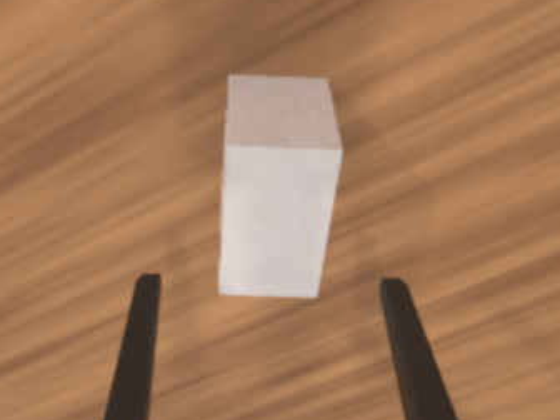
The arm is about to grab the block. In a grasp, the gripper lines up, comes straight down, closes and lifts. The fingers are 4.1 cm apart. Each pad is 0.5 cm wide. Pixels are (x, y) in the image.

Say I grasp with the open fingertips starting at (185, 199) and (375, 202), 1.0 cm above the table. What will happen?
It's held firmly, and lifts cleanly.
